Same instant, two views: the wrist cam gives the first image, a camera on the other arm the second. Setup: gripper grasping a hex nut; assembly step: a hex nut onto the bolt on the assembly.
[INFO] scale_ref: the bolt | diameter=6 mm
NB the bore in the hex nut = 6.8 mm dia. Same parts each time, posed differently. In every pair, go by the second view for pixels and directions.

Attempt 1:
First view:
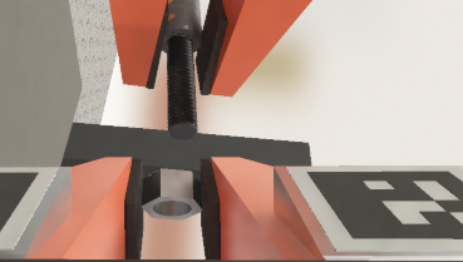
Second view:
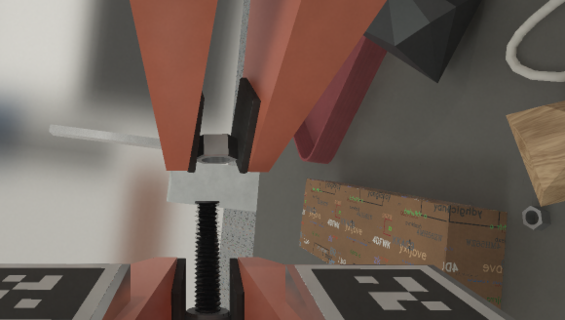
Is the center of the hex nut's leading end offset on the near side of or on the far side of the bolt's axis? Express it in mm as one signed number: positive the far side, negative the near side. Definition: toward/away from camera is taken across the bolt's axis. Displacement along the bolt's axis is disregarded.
1
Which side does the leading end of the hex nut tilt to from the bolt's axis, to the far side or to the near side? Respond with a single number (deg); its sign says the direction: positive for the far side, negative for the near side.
-6
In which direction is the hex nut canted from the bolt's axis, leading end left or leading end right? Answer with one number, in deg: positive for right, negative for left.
1
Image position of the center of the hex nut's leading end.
(215, 160)
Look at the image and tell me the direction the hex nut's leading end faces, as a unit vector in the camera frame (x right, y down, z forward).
[0.02, 0.95, -0.30]
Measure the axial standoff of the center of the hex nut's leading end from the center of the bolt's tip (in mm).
10 mm

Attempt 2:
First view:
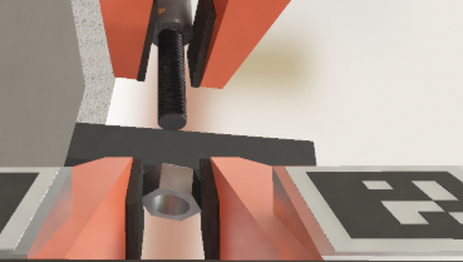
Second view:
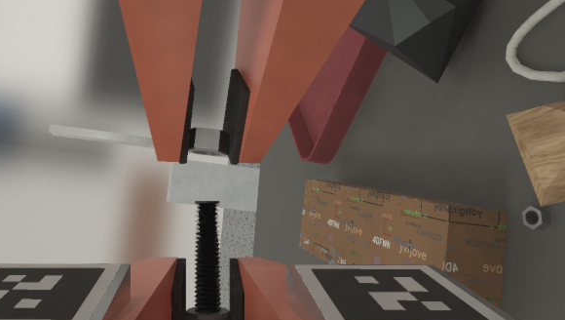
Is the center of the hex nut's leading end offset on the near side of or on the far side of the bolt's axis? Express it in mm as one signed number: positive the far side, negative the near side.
1
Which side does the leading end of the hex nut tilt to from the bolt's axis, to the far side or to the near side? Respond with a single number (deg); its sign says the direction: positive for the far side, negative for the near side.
0
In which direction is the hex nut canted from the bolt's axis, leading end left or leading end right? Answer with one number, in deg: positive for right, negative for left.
-6
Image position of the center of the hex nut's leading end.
(206, 152)
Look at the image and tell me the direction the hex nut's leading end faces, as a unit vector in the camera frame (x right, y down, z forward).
[-0.11, 0.97, -0.20]
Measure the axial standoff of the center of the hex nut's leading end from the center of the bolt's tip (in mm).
11 mm

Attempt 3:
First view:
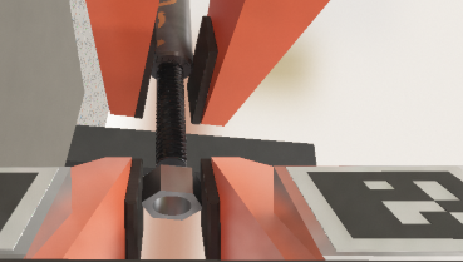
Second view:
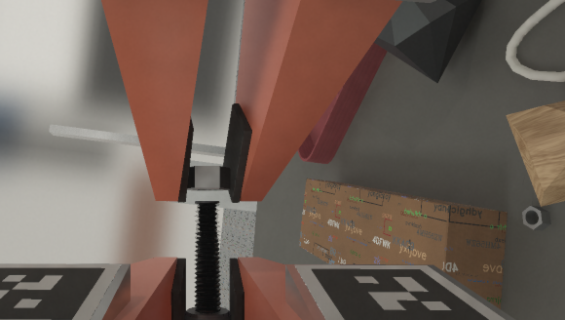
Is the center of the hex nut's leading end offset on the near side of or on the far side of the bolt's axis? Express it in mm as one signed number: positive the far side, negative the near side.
0
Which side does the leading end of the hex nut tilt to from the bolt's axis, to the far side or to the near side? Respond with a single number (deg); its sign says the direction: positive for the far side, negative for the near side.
0
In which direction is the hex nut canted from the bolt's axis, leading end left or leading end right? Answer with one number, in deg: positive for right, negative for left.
0
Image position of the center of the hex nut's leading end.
(207, 190)
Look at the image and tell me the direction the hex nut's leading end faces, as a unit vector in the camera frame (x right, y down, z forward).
[0.00, 0.98, -0.20]
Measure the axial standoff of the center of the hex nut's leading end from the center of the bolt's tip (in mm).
3 mm

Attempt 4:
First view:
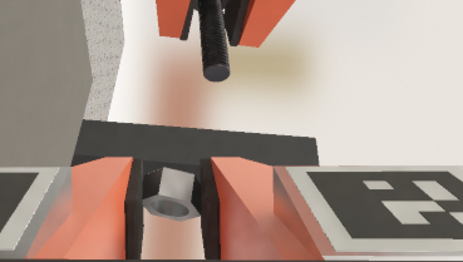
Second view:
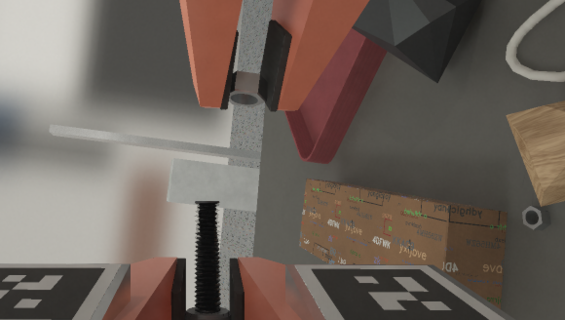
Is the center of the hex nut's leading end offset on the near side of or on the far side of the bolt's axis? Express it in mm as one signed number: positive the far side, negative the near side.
2
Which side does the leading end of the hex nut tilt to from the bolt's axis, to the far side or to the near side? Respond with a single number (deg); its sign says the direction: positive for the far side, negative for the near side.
-8
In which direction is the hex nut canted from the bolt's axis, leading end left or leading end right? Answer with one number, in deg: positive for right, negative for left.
-8
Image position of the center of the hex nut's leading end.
(244, 99)
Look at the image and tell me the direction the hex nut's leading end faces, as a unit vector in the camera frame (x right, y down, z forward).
[-0.15, 0.93, -0.33]
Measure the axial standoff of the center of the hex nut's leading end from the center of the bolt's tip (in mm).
25 mm
